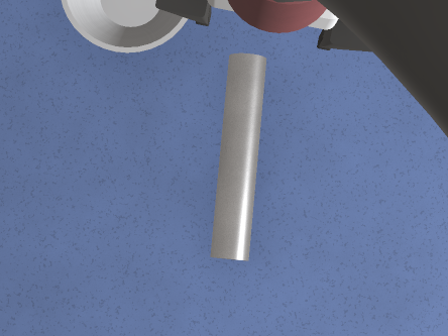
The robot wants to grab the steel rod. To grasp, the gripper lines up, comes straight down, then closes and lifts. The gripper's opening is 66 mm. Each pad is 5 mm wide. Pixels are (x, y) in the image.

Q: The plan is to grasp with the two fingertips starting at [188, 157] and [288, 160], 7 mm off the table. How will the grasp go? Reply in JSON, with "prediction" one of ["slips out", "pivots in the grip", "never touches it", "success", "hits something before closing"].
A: {"prediction": "success"}
